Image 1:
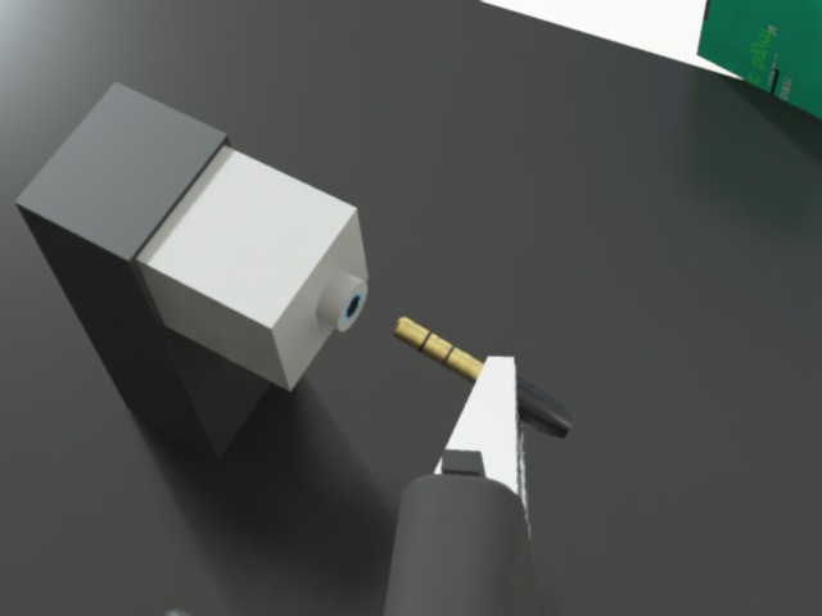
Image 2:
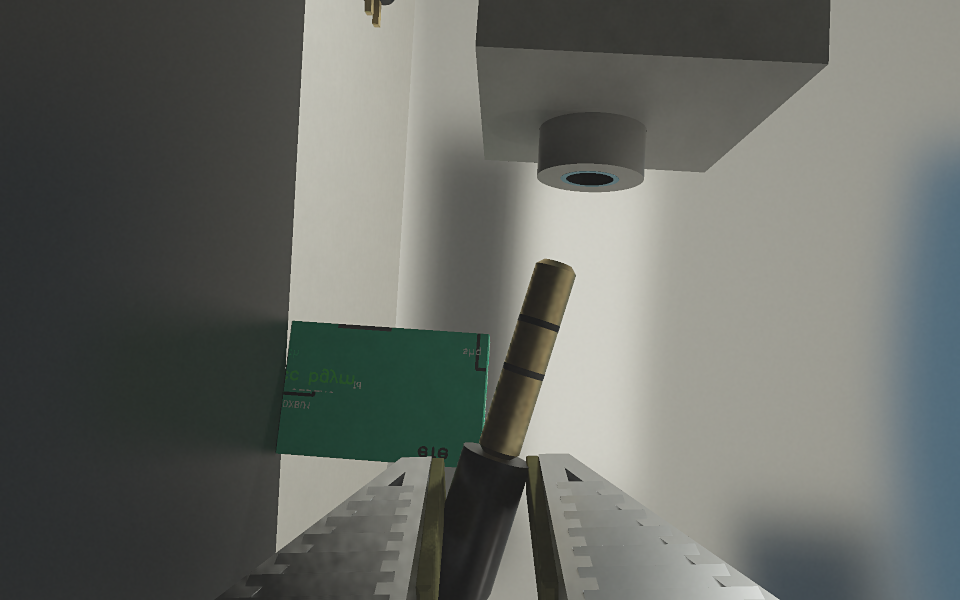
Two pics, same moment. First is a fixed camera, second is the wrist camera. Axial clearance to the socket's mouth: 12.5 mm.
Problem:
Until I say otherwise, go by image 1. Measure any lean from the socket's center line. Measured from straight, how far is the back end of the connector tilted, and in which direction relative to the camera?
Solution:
13.2°, away from the camera
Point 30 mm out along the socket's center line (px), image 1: (445, 352)
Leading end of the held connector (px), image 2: (557, 263)
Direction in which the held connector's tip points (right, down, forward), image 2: [0.31, -0.95, 0.04]

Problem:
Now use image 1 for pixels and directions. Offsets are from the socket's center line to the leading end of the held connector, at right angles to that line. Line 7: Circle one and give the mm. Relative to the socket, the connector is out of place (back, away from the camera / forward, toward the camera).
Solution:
Back, away from the camera, 4.4 mm
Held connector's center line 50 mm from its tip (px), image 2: (455, 585)
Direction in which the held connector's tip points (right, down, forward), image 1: [-0.86, -0.51, 0.08]

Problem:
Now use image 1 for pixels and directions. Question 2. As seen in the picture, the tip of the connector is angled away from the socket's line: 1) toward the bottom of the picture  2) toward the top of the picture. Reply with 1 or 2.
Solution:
2
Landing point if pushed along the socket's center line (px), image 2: (562, 182)
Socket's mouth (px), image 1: (352, 306)
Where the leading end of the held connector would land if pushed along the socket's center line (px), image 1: (358, 306)
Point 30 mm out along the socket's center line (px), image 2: (577, 382)
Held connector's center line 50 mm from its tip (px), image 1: (549, 416)
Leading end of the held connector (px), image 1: (396, 324)
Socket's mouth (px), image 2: (589, 179)
